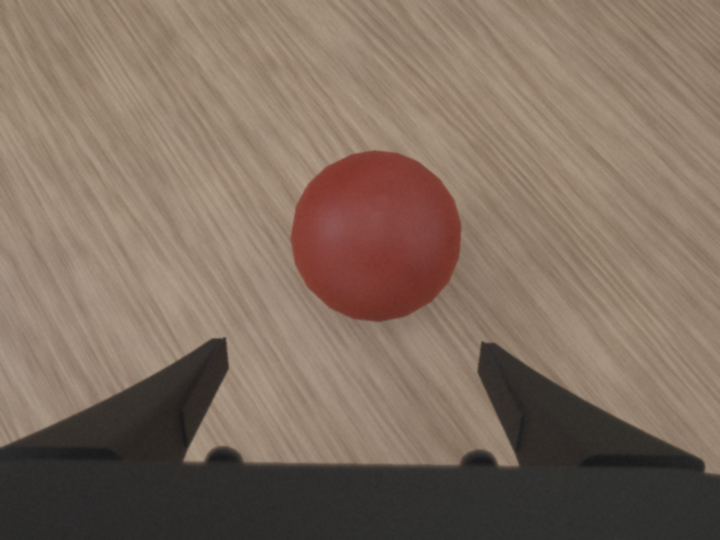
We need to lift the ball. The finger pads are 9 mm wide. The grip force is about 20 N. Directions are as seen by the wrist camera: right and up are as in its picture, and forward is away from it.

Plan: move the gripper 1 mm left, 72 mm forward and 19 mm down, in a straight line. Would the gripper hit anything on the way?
No.
